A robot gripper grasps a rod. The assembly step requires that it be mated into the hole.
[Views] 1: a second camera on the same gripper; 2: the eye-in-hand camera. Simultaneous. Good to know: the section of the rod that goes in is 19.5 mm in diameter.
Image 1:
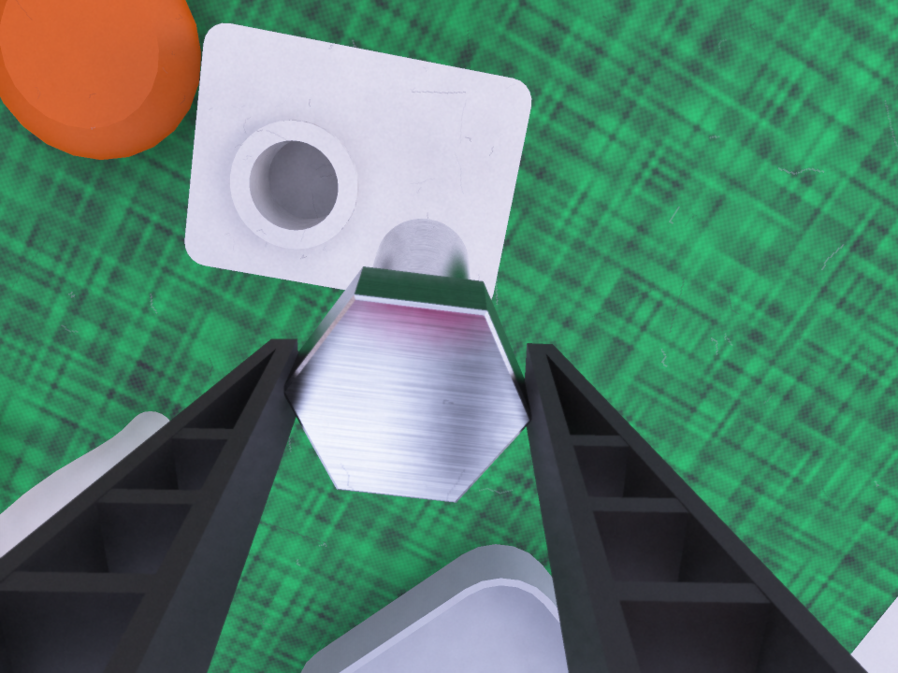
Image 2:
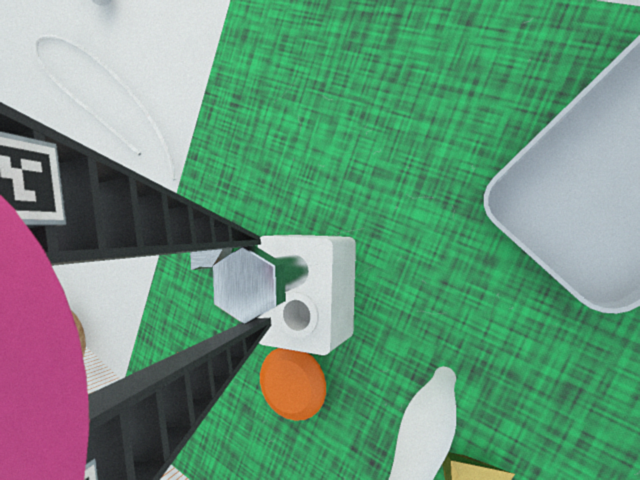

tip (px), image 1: (422, 264)
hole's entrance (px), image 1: (293, 186)
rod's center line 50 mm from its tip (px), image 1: (412, 366)
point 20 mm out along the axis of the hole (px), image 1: (277, 193)
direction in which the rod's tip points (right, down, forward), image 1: [0.00, -0.39, 0.92]
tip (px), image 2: (293, 270)
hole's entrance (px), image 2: (296, 315)
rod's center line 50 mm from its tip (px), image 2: (255, 281)
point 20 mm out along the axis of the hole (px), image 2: (281, 321)
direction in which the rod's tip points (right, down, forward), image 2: [0.28, -0.03, 0.96]
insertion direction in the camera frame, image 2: [0.41, -0.03, 0.91]
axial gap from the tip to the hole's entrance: 22.8 mm
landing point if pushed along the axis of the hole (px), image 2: (309, 267)
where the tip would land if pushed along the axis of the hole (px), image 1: (423, 247)
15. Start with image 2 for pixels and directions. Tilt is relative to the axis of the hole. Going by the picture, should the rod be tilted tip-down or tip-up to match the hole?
tip-down
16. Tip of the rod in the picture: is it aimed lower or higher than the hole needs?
higher
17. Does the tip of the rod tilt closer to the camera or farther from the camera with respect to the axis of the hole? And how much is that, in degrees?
farther, 7 degrees
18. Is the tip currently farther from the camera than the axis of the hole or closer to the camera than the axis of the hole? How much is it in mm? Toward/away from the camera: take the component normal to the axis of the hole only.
closer, 19.7 mm
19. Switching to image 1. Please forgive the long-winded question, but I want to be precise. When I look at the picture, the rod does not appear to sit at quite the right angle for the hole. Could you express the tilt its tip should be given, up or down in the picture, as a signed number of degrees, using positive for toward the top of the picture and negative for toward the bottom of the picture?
-8°
